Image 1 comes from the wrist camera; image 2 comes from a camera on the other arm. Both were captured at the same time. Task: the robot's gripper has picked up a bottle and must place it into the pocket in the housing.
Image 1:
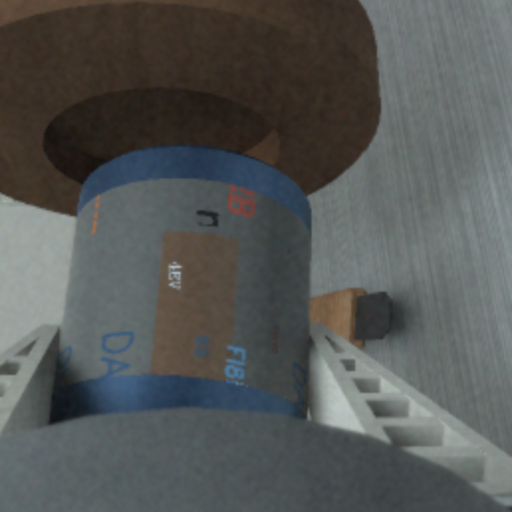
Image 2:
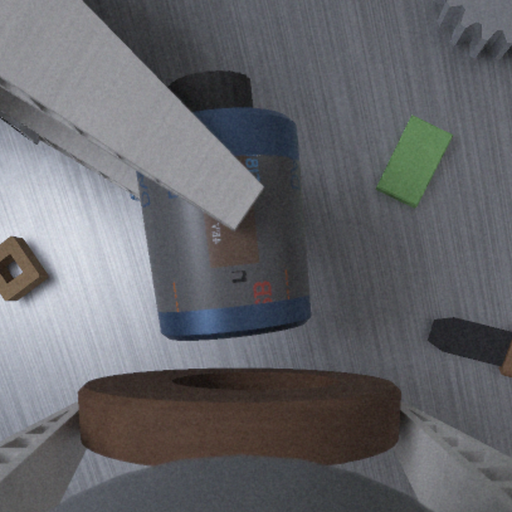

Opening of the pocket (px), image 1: (162, 151)
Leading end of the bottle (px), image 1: (196, 205)
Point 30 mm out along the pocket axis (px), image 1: (163, 277)
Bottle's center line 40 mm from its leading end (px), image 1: (182, 382)
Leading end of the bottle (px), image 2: (236, 329)
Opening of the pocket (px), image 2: (255, 379)
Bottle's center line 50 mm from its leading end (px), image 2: (217, 164)
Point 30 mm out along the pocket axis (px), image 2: (255, 283)
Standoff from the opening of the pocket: 16 mm
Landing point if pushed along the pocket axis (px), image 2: (236, 377)
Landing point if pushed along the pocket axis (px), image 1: (195, 139)

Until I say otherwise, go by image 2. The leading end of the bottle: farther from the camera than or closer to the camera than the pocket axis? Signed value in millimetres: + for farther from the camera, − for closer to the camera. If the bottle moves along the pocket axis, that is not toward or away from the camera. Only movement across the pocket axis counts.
7

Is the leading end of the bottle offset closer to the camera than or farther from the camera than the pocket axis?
Farther

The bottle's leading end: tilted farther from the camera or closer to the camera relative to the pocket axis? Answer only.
Farther

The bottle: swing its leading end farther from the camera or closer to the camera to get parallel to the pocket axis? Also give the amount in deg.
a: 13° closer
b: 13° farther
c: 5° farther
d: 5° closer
d

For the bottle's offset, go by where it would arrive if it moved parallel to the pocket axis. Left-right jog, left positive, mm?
-6 mm

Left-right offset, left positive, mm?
6 mm

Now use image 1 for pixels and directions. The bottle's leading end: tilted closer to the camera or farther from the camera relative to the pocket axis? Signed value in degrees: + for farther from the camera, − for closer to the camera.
6

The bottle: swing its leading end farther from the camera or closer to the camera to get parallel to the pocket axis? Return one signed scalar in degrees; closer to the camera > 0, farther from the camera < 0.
6
